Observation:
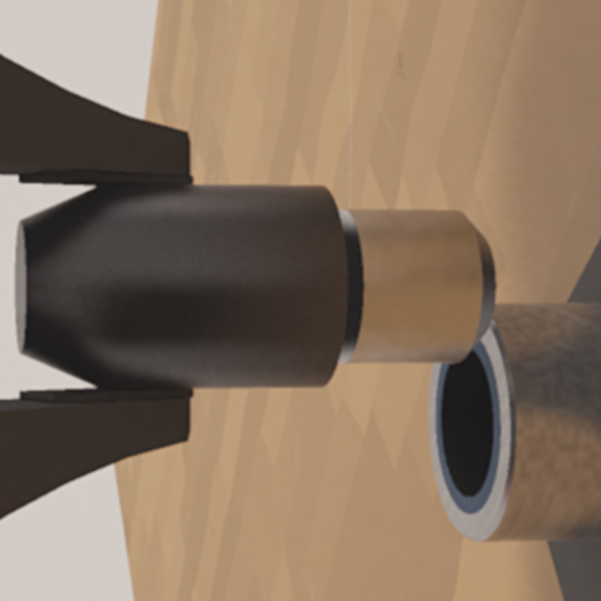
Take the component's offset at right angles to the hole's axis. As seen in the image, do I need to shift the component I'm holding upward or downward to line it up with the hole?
downward
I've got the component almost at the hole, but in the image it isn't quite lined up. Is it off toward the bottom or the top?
top
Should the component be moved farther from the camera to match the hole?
Yes
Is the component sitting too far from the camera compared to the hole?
No
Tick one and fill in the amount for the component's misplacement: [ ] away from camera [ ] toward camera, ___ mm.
Toward camera, 8.9 mm
